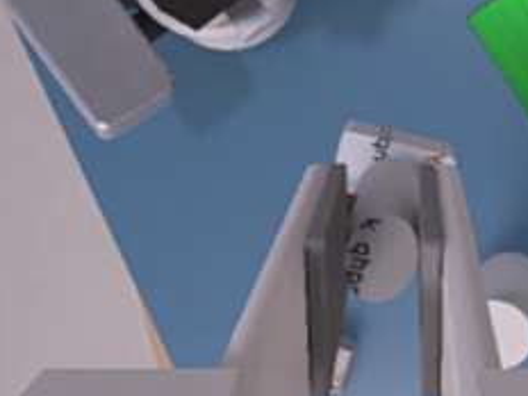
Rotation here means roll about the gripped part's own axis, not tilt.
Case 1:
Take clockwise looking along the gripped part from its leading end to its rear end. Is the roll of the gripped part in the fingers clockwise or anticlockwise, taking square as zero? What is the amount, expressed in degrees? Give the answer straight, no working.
anticlockwise, 14 degrees
